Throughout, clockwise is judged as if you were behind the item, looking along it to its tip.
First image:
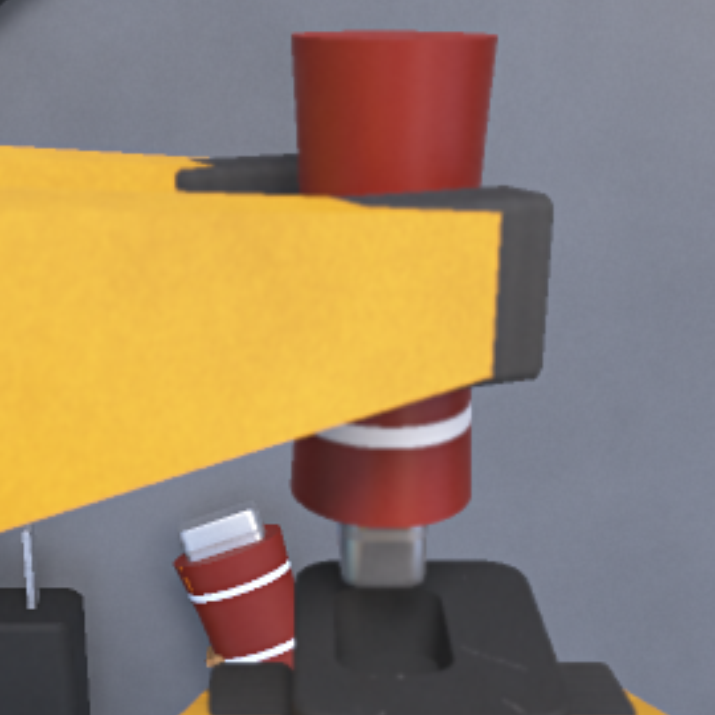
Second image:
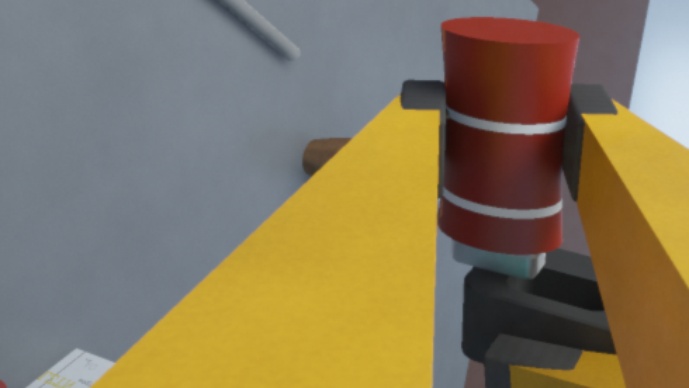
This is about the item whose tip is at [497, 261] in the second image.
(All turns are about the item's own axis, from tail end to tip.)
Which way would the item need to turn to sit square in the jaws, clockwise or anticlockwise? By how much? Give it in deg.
25° anticlockwise
